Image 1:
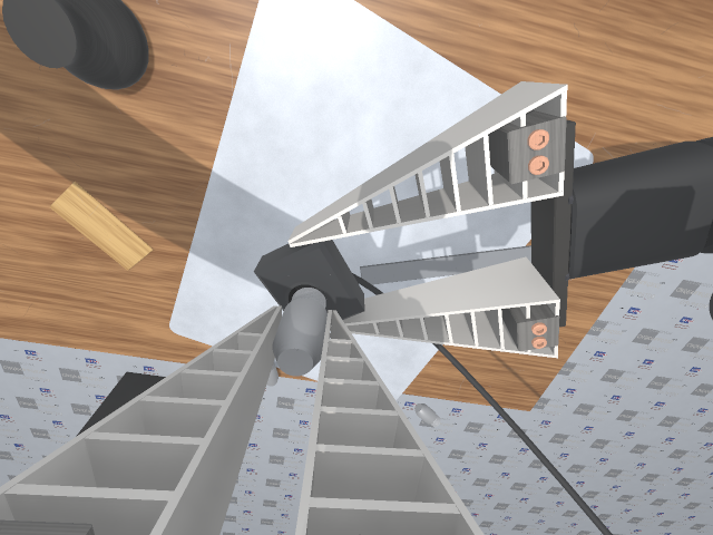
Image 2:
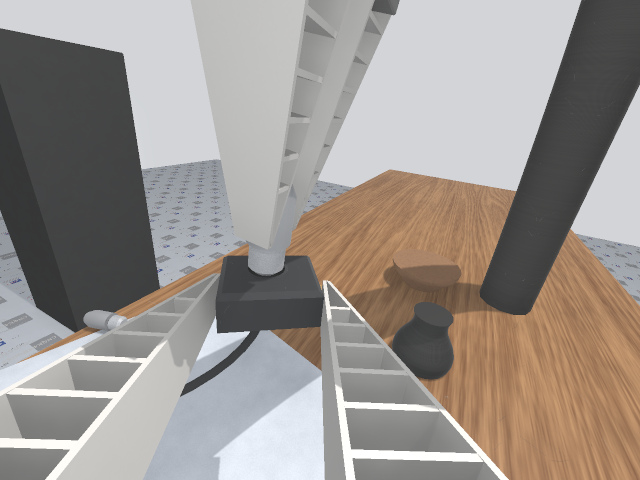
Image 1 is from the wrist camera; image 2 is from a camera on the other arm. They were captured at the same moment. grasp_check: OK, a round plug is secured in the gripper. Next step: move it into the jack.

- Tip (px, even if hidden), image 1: [309, 299]
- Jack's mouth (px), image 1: [305, 299]
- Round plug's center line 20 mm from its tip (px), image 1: [303, 325]
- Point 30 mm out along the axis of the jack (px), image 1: [295, 345]
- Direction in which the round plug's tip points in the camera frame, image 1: [-0.01, -0.43, 0.90]
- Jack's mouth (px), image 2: [266, 268]
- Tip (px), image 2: [265, 268]
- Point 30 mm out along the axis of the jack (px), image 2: [268, 203]
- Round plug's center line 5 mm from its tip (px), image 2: [266, 259]
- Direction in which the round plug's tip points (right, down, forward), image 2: [-0.16, 0.89, 0.43]
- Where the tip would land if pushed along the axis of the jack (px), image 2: [265, 269]
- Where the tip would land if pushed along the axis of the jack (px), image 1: [309, 299]
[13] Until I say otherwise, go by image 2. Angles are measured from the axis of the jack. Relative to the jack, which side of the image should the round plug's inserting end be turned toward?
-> Right
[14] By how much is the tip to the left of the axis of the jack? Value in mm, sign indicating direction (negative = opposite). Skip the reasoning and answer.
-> 0
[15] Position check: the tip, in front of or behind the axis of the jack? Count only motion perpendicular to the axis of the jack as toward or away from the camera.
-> In front
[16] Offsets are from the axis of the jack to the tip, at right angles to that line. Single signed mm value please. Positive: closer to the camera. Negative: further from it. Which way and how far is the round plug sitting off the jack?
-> 2
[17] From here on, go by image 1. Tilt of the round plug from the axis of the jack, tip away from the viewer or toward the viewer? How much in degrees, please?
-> 4° away
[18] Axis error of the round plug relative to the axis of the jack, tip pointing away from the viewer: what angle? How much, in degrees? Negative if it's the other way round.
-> +4
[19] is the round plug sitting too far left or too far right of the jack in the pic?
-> too far right
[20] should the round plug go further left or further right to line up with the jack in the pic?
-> further left
